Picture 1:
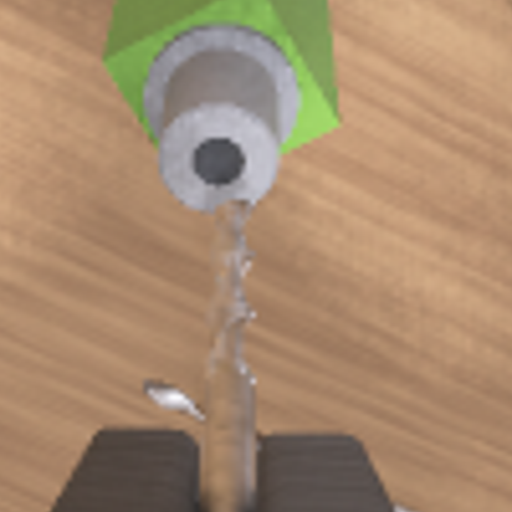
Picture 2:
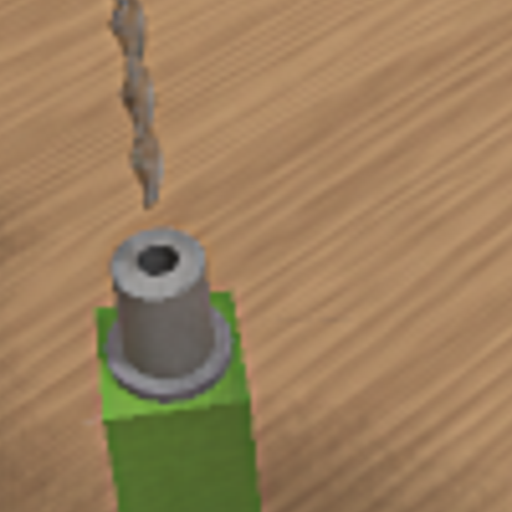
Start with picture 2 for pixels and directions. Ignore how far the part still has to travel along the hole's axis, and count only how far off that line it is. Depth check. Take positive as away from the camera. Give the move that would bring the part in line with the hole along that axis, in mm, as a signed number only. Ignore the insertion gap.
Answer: +2.0
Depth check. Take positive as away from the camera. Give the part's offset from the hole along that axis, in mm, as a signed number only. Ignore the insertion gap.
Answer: -2.0
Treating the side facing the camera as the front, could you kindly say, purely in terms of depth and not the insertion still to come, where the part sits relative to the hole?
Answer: In front of it
